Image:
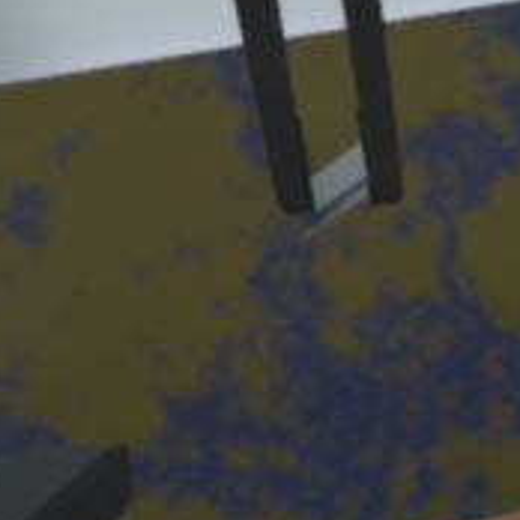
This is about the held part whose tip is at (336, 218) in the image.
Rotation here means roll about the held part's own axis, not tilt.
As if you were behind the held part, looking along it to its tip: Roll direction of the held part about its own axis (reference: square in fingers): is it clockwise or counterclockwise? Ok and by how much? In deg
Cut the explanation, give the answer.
clockwise, 31.3 degrees
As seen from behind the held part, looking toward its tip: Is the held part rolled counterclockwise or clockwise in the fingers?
clockwise
